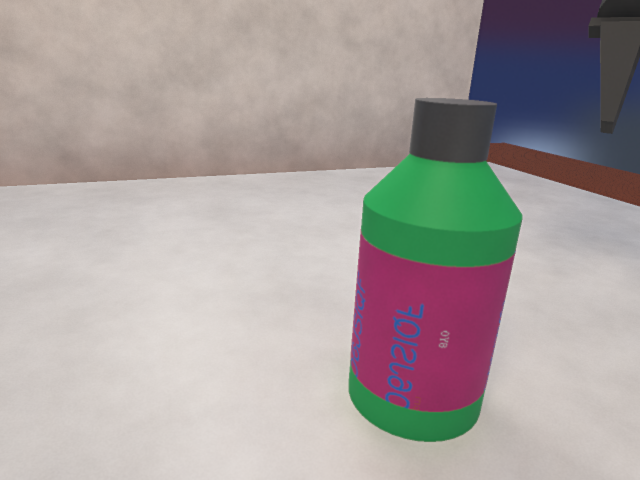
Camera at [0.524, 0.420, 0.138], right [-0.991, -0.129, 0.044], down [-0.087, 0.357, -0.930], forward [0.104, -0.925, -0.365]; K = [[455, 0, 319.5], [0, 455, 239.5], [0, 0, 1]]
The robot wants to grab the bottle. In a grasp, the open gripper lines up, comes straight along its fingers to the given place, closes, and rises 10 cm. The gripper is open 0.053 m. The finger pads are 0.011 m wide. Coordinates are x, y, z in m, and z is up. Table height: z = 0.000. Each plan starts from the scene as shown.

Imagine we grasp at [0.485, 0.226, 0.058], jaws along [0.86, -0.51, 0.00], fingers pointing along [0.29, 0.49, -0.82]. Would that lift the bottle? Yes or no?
No

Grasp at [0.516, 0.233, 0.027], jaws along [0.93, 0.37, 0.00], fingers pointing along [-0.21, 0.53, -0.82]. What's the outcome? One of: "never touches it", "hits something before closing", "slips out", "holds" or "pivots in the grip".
hits something before closing
